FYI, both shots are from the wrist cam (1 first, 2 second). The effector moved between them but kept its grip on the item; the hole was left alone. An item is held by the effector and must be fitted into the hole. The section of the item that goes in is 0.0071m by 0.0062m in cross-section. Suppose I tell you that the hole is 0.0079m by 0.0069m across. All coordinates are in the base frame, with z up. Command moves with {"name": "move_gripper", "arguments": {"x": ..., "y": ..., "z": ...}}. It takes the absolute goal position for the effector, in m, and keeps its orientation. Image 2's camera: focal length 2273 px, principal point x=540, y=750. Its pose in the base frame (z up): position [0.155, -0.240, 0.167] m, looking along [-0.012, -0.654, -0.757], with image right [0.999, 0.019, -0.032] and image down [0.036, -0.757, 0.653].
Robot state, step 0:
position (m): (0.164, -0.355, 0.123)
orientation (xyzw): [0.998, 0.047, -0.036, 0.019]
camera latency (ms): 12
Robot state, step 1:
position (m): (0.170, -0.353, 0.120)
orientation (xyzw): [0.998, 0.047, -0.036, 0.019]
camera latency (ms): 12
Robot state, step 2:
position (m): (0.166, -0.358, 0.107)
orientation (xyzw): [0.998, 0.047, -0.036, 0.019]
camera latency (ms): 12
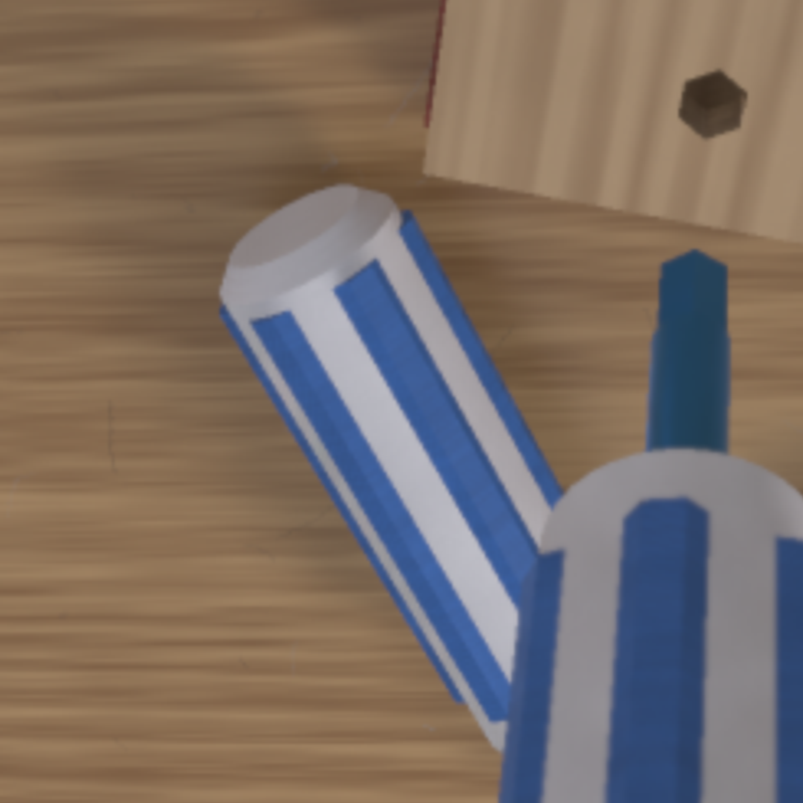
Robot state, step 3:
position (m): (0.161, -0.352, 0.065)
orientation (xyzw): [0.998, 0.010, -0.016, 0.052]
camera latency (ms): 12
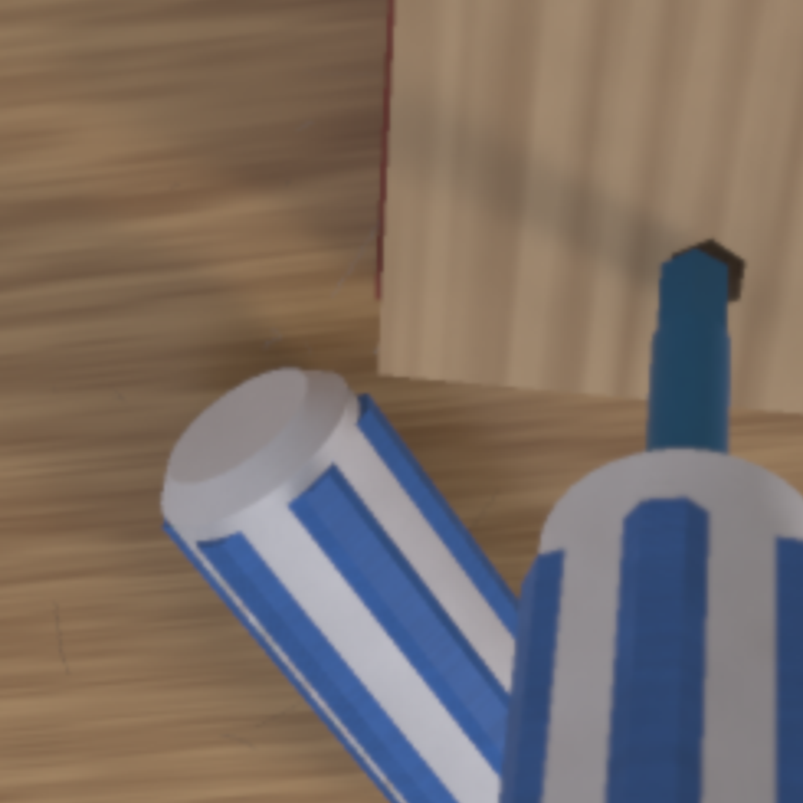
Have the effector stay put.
{"name": "move_gripper", "arguments": {"x": 0.161, "y": -0.352, "z": 0.065}}

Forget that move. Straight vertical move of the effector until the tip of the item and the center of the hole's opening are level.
{"name": "move_gripper", "arguments": {"x": 0.161, "y": -0.352, "z": 0.064}}

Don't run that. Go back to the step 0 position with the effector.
{"name": "move_gripper", "arguments": {"x": 0.164, "y": -0.355, "z": 0.123}}

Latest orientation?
[0.998, 0.010, -0.016, 0.052]
